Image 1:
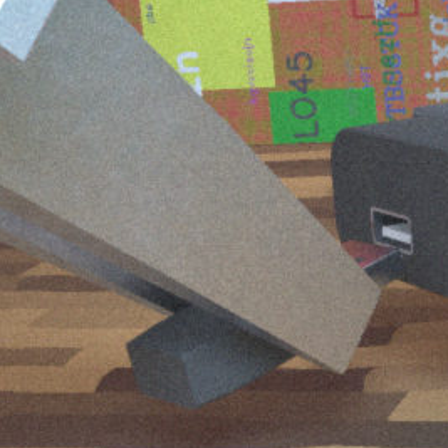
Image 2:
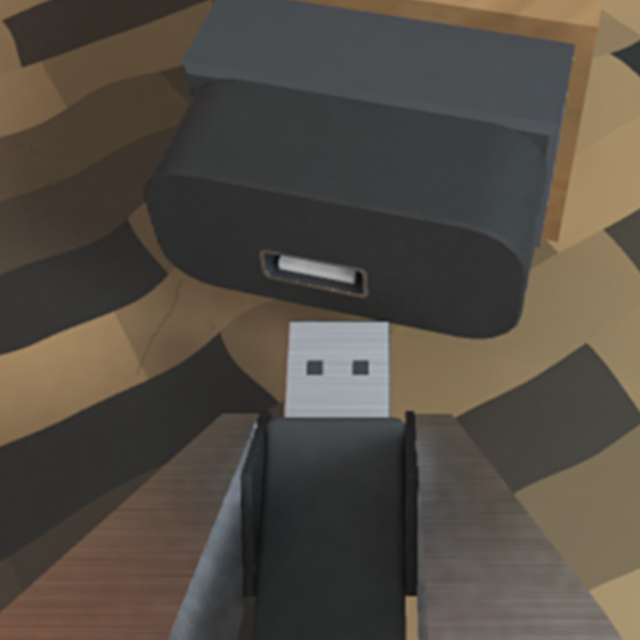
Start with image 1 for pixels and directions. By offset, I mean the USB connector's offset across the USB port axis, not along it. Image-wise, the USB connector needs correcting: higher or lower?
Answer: Higher
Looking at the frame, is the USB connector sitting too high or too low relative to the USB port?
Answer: Too low
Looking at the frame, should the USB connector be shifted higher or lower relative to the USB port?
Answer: Higher
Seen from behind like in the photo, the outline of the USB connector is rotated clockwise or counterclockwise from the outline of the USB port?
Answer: clockwise
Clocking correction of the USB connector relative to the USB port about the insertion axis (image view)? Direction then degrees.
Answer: CCW 2 deg
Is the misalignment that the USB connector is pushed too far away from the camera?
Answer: No
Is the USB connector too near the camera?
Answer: Yes
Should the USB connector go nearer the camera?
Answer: No
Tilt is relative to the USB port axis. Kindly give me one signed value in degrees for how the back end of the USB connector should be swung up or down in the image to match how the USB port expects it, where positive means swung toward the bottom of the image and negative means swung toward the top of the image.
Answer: -15°
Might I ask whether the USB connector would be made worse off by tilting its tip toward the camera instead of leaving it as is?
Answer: No
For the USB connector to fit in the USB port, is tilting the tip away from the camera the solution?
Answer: No
